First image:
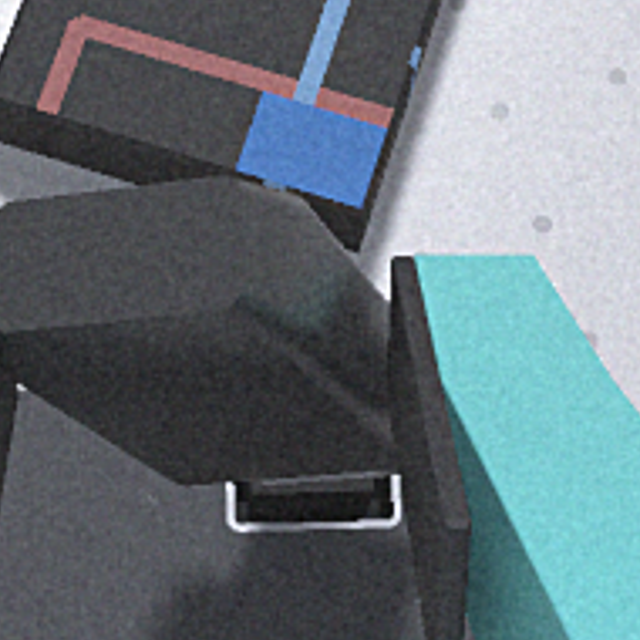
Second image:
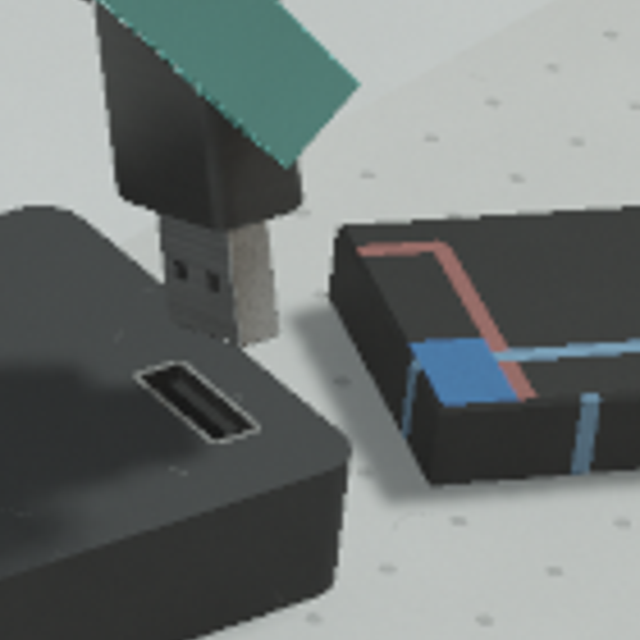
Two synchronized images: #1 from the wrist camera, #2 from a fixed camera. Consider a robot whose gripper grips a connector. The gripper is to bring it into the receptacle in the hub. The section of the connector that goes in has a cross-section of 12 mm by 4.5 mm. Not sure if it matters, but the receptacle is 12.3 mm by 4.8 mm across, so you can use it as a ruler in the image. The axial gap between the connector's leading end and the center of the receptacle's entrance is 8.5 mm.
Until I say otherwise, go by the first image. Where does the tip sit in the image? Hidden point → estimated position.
(339, 450)

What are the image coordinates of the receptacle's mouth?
(313, 492)

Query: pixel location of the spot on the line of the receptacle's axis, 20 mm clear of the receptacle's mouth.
(327, 421)

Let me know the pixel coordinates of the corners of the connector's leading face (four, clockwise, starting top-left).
(261, 427), (418, 413), (420, 473), (262, 486)

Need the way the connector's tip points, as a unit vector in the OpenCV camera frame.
[0.32, 0.26, 0.91]

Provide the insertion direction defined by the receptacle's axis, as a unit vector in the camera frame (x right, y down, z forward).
[0.00, 0.30, 0.95]

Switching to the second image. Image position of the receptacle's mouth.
(197, 402)

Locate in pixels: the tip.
(224, 329)

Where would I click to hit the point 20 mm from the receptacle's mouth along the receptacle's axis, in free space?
(217, 216)

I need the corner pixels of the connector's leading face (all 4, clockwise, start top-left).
(168, 323), (208, 310), (282, 336), (241, 349)

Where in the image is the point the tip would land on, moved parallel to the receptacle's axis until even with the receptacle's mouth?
(216, 407)

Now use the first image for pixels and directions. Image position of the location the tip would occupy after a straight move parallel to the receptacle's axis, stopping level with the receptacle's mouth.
(332, 479)

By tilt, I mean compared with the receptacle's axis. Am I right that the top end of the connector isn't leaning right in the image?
Yes

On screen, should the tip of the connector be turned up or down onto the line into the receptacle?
down

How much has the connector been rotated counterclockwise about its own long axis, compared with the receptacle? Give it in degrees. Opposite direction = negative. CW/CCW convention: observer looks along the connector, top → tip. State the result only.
-2

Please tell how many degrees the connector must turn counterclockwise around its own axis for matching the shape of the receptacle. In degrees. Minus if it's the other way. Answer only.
2

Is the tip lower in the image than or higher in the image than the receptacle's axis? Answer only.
Higher

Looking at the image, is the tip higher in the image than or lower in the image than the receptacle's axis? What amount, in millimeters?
Higher, 1 mm
